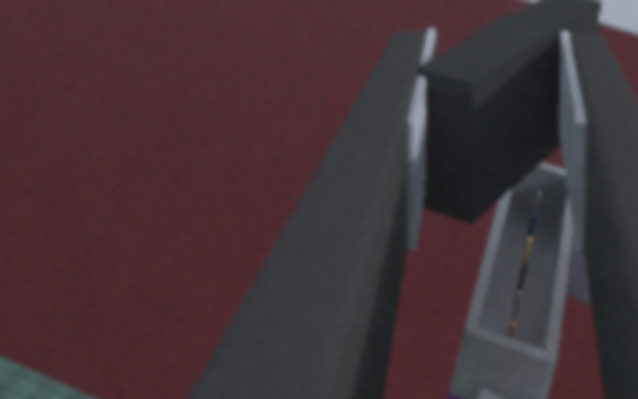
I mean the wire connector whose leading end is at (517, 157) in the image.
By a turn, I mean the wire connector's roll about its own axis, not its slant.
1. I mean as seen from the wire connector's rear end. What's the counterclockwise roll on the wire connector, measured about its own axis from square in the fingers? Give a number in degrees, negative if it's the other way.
-30
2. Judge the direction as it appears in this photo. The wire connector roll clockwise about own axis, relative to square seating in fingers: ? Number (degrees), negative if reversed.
30
